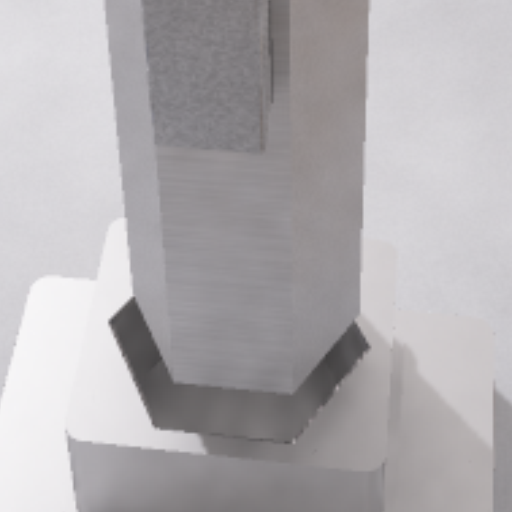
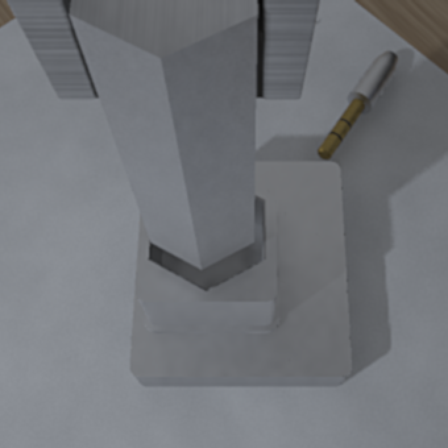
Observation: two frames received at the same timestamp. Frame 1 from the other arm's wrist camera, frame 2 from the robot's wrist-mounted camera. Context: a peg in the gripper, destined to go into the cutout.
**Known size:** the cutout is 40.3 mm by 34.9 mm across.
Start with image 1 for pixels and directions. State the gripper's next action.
It's lined up and straight, so push it straight in.

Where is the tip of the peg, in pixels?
[245, 303]

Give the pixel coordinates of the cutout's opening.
[237, 335]

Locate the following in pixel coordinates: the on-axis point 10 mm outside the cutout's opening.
[236, 295]

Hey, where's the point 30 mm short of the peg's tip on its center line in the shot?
[240, 173]

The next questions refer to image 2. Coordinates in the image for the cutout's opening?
[208, 229]

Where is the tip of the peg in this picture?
[203, 215]

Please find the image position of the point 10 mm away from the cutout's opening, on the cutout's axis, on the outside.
[205, 213]

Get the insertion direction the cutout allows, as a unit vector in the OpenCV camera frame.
[0.00, 0.33, 0.94]

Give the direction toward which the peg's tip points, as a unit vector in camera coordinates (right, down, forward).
[0.00, 0.32, 0.95]

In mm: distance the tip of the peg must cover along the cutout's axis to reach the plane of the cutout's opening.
6.8 mm

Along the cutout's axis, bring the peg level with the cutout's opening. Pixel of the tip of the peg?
[204, 226]

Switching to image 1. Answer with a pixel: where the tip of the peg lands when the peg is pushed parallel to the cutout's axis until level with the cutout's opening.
[245, 330]
